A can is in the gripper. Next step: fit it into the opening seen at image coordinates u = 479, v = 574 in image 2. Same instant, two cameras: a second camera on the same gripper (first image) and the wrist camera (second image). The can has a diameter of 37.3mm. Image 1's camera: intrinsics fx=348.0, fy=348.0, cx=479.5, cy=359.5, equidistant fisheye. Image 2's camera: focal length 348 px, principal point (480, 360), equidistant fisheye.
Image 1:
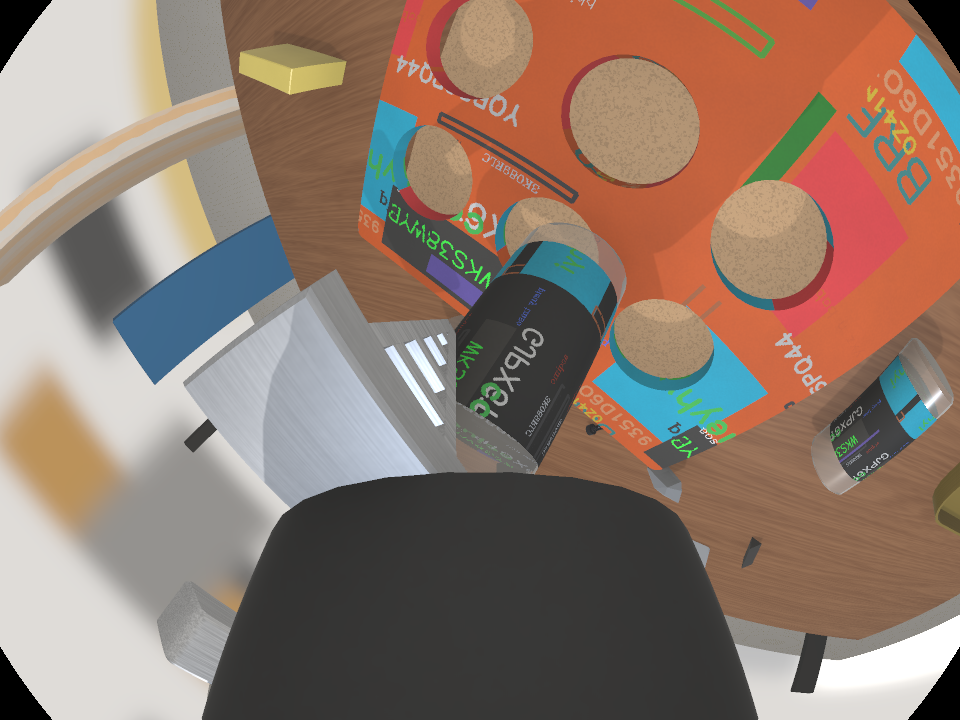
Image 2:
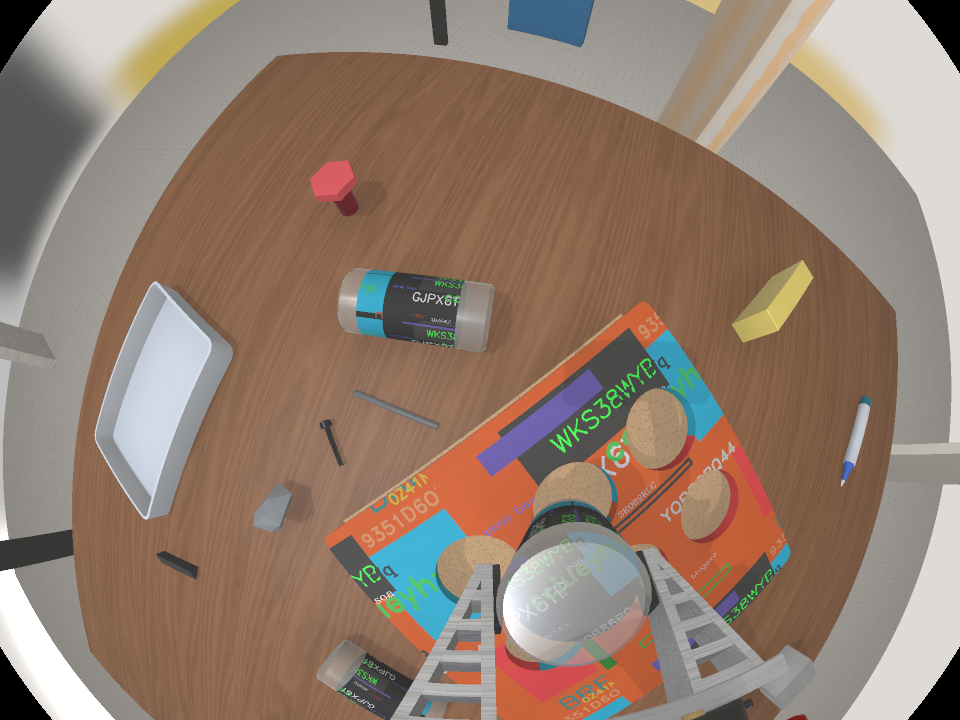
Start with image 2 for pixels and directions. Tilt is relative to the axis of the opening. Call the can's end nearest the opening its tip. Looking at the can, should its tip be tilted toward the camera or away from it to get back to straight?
toward

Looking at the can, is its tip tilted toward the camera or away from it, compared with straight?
away

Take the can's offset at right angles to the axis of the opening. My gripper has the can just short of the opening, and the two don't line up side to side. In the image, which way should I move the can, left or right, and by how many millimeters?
Left, 44.1 mm

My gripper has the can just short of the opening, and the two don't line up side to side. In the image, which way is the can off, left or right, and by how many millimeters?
Right, 44.1 mm

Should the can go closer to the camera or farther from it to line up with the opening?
Farther

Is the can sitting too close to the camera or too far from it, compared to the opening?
Too close

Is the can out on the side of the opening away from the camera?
No

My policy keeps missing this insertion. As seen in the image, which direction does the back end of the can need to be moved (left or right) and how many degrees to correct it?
Right, 10 degrees
